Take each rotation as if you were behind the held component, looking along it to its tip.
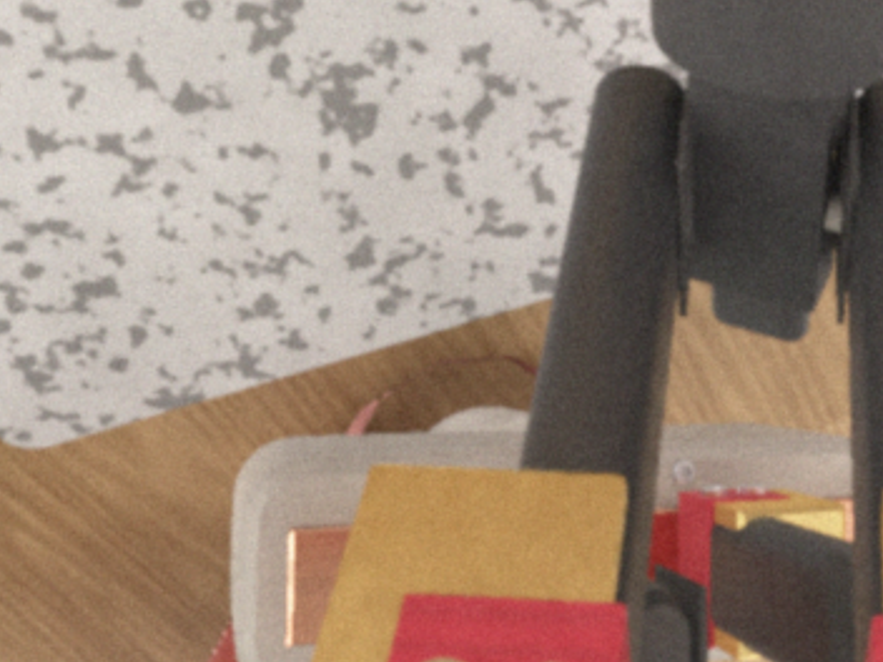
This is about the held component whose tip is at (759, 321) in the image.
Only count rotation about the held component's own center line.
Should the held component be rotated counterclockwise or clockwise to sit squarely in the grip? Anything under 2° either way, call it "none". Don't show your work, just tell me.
Counterclockwise
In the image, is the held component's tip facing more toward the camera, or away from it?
Away
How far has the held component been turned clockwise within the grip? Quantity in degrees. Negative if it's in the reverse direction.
+17
